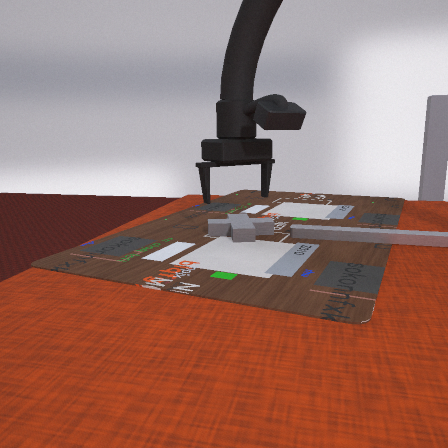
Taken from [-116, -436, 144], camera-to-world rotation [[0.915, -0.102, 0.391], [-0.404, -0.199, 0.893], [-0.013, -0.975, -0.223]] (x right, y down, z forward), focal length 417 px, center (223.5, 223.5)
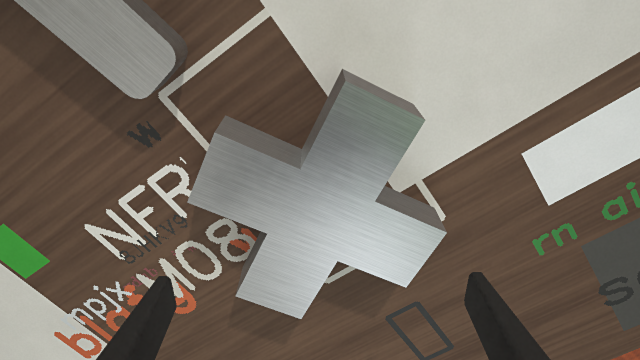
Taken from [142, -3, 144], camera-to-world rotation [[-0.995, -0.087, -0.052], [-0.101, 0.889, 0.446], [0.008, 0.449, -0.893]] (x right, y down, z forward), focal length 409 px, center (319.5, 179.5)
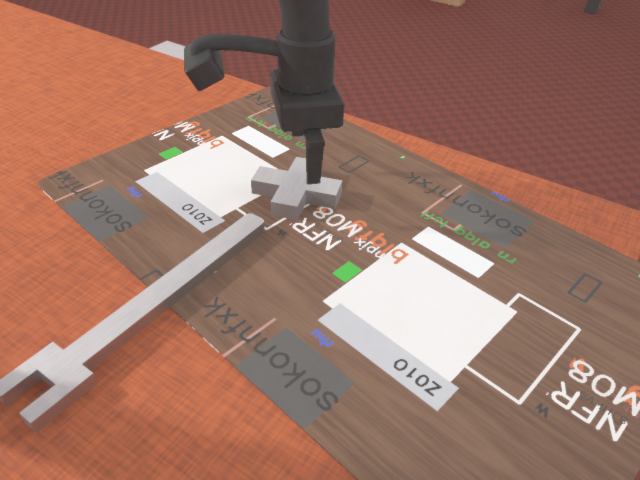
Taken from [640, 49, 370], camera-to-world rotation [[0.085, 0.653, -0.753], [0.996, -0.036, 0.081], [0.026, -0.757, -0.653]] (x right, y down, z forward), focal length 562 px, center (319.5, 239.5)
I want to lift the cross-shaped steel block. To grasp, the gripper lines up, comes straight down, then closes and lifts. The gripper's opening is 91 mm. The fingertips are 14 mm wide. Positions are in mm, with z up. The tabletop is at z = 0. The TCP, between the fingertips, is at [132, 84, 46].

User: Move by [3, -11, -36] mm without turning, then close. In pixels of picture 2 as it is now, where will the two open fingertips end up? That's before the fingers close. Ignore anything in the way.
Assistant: [192, 201] and [433, 198]

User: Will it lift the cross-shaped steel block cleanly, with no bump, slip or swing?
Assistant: Yes.

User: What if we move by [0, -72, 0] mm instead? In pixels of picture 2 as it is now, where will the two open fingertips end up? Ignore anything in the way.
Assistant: [155, 52] and [547, 48]
